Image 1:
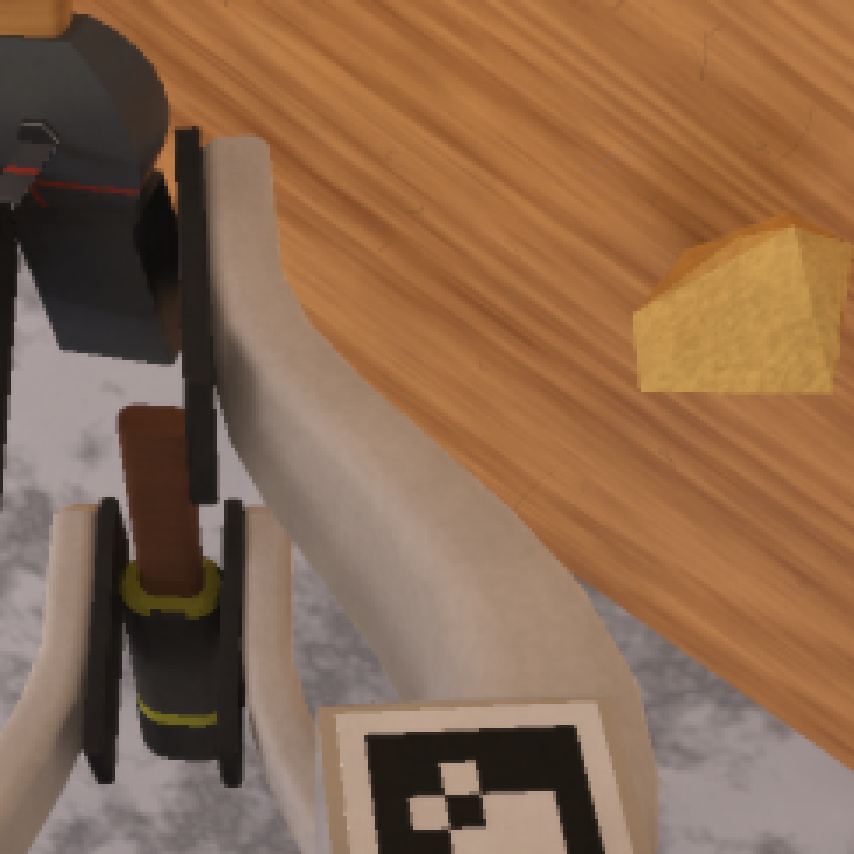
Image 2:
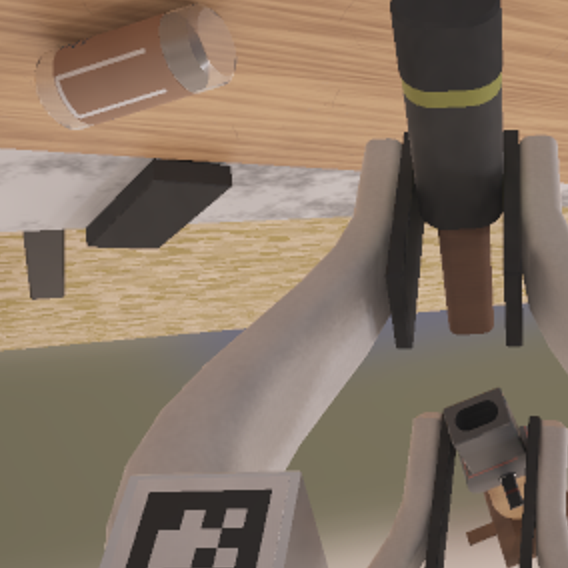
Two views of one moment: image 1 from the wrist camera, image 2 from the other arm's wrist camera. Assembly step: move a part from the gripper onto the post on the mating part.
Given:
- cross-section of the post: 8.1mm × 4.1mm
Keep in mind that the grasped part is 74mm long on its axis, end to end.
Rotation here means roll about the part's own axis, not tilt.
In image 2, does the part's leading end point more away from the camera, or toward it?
toward

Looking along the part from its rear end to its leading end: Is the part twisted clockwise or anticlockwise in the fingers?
clockwise

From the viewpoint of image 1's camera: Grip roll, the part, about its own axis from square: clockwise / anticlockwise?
clockwise

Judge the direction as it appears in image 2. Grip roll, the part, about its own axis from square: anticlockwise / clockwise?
anticlockwise
